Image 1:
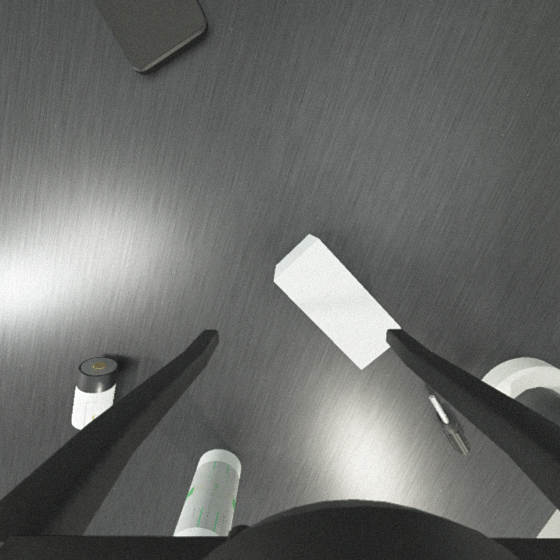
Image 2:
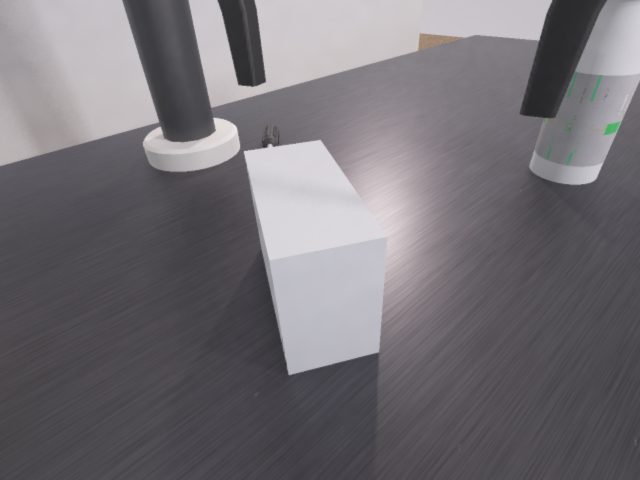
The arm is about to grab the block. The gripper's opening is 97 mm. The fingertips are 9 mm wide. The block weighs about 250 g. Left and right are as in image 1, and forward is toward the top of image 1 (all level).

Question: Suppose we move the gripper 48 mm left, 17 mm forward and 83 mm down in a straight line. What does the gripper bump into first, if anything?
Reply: The block
